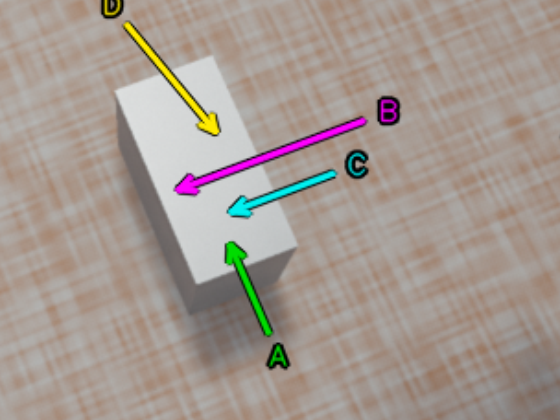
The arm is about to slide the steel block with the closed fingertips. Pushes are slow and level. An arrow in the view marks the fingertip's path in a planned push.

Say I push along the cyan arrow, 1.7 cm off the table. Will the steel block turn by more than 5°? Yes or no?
Yes

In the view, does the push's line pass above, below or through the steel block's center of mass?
Below it

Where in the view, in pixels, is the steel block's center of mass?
(200, 191)

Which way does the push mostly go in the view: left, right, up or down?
left

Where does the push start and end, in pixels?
From (333, 173) to (232, 211)
